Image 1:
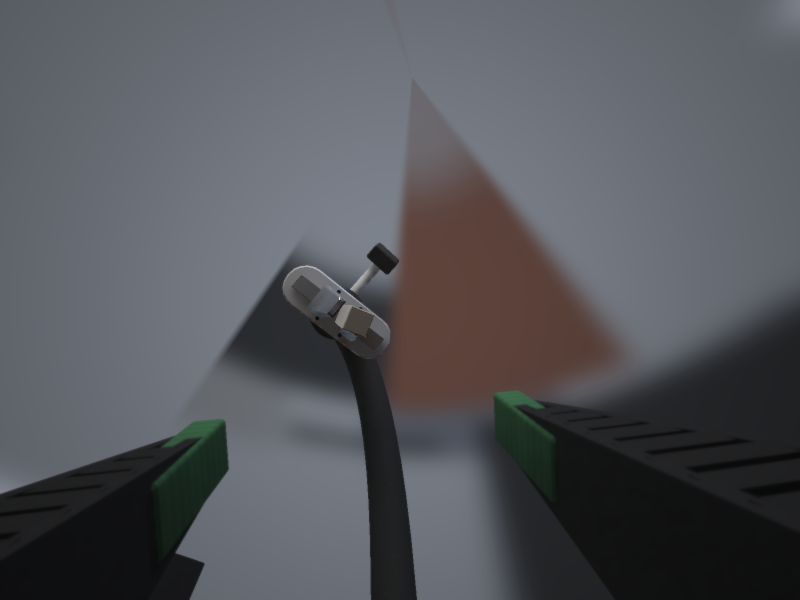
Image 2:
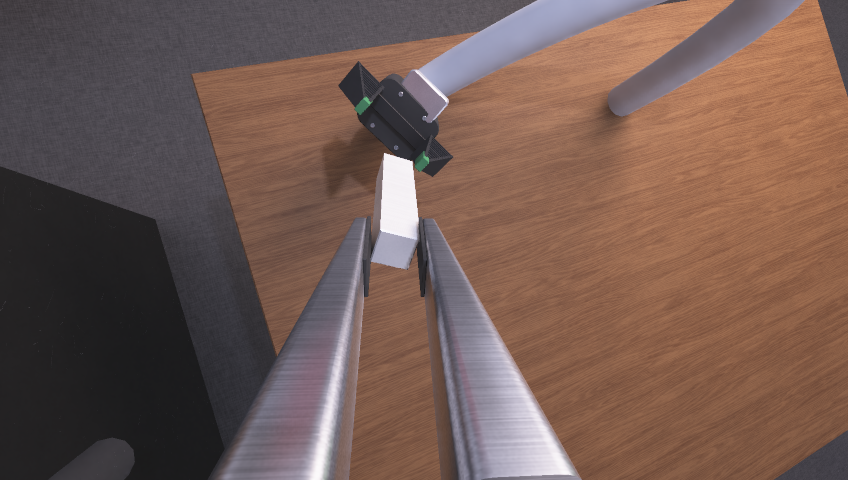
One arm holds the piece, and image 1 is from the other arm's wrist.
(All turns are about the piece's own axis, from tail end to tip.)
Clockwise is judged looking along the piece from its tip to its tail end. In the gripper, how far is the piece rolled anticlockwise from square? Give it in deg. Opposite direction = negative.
16

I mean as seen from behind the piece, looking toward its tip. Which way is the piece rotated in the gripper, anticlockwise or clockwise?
Clockwise

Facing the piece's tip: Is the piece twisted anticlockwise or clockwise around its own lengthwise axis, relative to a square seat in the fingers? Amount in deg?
16 degrees anticlockwise

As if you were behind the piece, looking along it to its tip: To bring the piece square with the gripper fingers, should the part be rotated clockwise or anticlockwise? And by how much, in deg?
16 degrees anticlockwise
